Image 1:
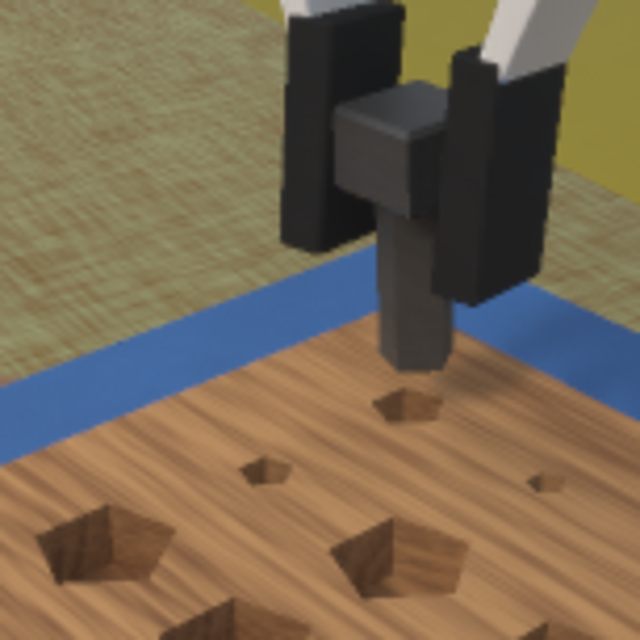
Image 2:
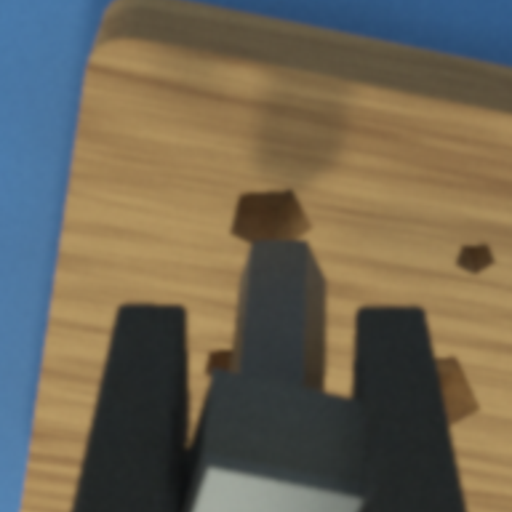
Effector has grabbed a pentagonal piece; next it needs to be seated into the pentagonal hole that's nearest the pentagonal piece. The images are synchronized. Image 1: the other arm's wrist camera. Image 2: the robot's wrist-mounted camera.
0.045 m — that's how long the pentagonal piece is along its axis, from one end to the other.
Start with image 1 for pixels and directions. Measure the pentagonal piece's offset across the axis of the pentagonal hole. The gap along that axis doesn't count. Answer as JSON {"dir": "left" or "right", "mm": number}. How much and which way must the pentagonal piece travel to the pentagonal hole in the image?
{"dir": "left", "mm": 1.3}
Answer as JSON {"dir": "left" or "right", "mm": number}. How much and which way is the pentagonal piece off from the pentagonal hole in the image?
{"dir": "right", "mm": 1.3}
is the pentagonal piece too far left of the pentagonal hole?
no
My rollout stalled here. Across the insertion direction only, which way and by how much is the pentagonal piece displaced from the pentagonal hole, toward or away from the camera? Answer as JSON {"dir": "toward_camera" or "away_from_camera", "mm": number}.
{"dir": "toward_camera", "mm": 1.5}
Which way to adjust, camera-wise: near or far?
Far.
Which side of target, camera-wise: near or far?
Near.
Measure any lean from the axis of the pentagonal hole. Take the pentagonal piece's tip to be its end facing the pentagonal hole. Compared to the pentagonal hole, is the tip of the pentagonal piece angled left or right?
Right.
